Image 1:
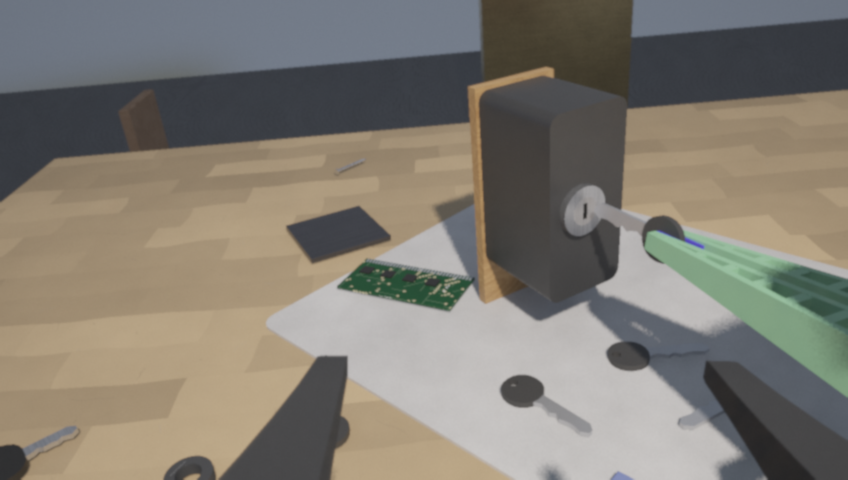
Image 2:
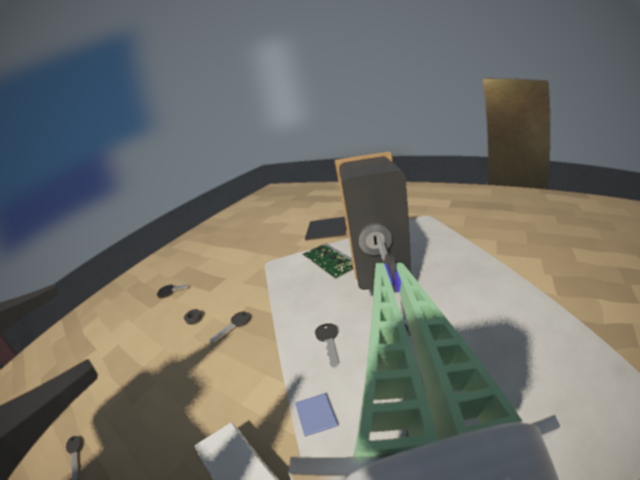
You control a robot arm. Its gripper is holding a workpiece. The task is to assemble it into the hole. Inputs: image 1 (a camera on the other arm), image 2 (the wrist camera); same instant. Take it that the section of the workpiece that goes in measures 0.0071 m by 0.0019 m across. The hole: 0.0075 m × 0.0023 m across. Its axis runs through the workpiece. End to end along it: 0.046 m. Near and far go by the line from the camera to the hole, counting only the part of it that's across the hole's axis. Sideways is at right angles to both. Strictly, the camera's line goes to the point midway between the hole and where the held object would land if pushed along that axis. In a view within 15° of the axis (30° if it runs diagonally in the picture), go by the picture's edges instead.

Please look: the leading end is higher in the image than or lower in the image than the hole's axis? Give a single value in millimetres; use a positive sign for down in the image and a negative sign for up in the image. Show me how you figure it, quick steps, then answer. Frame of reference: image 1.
Leading end at (596, 208), hole at (585, 211)
Gap along the axis ≈ 4.5 mm
Pushed straight in, it lands at (588, 205)
Its miss has a component of 6.9 px up in the image
Scale that way ≈ 2.35 px/mm
Offset = 6.9 / 2.35 = 2.9 mm
Final answer: -2.9

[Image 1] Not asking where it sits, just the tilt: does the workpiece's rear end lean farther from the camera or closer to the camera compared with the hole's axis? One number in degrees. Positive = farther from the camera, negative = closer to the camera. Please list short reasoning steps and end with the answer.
Leading end at (596, 208)
20 mm back along its center line: (631, 224)
If it were straight, that would be at (631, 224)
The difference has a component of 0.0 px closer to the camera
At about 1.56 px/mm, that's 0.0 / 1.56 = 0.0 mm
Its rear end leans asin(0.0 / 20) = 0° that way
Final answer: 0

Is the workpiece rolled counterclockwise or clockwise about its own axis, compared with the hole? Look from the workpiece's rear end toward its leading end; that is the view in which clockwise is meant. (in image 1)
Clockwise
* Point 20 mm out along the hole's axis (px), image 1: (619, 227)
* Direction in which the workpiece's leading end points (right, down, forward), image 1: [-0.51, -0.36, 0.78]
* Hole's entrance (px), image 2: (375, 240)
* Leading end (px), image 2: (378, 240)
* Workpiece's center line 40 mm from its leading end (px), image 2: (390, 273)
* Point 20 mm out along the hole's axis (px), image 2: (380, 255)
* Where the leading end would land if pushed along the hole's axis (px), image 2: (377, 237)
